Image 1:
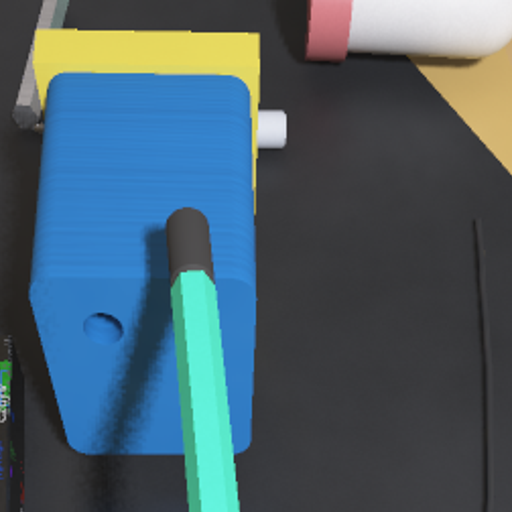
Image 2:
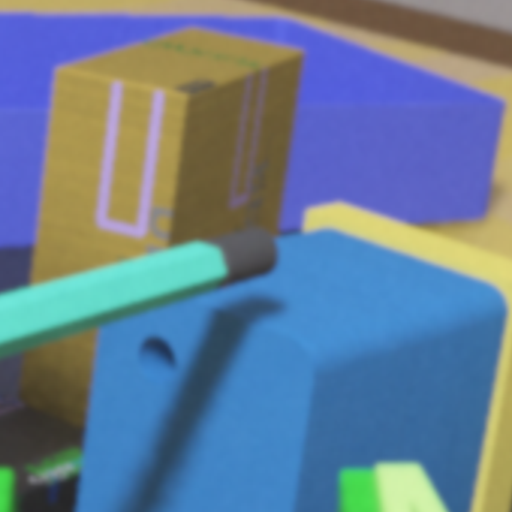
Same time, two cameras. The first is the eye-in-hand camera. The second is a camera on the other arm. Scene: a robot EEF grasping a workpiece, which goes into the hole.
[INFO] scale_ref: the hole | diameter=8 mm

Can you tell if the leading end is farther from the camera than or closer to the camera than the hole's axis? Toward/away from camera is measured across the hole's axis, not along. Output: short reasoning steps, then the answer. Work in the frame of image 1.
Image 1: leading end at (186, 223), hole at (103, 329)
Image 2: leading end at (261, 250), hole at (157, 360)
Let g be the gap along the axis, d the offset away from image 1's camera, and s the offset to the right in image 1
s ≈ 14.8 mm
In image 1 it looks -18.4 mm out along the axis: 0.71 g + 0.7 d - 0.04 s = -18.4
In image 2 it looks -11.7 mm across the axis (down is positive): 0.8 d + 0.6 s = -11.7
Solving: g = 0.3 mm, d = -25.7 mm
So: Closer
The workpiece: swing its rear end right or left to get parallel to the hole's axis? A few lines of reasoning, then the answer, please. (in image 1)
Leading end at (186, 223)
50 mm back along its center line: (209, 463)
If it were straight, that would be at (185, 463)
The difference has a component of 24.4 px right
At about 6.49 px/mm, that's 24.4 / 6.49 = 3.8 mm
Its rear end leans asin(3.8 / 50) = 4° that way, so its leading end points left
So: Left
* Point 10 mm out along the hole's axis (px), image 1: (101, 369)
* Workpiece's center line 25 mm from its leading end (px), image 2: (163, 279)
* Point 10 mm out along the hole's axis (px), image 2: (115, 371)
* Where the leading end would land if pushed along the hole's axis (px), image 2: (263, 250)
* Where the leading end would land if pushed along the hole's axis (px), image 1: (186, 221)
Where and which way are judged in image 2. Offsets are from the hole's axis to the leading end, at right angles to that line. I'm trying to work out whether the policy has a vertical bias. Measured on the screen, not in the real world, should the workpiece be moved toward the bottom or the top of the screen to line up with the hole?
Bottom
